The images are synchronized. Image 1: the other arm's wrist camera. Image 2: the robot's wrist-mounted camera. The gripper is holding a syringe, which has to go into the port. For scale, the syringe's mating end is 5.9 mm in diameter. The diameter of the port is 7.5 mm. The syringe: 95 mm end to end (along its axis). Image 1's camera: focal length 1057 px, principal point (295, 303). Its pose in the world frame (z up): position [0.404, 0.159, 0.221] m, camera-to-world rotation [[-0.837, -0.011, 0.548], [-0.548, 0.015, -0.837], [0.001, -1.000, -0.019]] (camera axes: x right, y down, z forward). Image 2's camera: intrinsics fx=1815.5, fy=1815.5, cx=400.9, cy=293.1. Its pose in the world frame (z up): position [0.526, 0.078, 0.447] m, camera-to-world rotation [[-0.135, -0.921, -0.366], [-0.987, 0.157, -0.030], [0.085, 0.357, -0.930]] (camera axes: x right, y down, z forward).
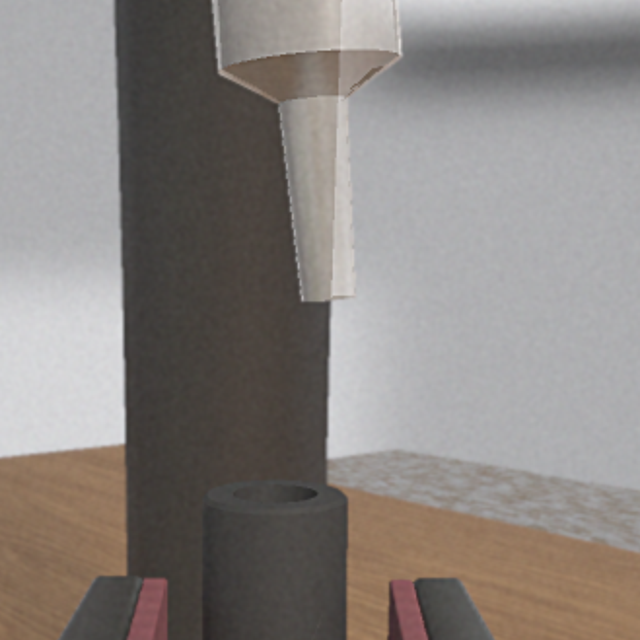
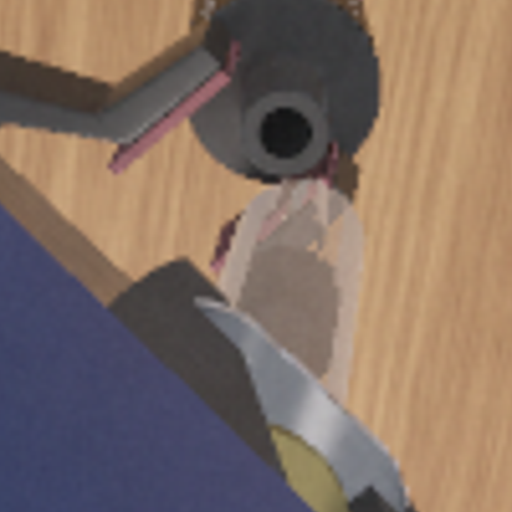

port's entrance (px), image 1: (275, 493)
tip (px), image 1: (328, 298)
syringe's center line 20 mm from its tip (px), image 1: (309, 66)
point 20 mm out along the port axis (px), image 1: (276, 264)
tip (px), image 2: (311, 195)
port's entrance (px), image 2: (285, 133)
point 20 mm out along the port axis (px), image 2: (287, 177)
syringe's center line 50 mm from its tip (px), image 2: (280, 331)
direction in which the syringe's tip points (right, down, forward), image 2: [0.02, -0.34, 0.94]
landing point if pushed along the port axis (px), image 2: (307, 156)
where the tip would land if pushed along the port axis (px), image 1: (327, 493)
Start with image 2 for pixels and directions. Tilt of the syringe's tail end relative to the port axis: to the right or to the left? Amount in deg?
left, 5.3°
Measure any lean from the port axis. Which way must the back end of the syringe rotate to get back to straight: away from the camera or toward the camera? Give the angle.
Away from the camera, 2.1°
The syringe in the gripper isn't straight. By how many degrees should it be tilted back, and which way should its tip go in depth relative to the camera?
2.1°, tip toward the camera
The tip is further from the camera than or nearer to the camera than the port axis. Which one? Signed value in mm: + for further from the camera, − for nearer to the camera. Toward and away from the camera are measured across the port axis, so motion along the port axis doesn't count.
3.6
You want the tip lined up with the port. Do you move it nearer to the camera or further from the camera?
nearer
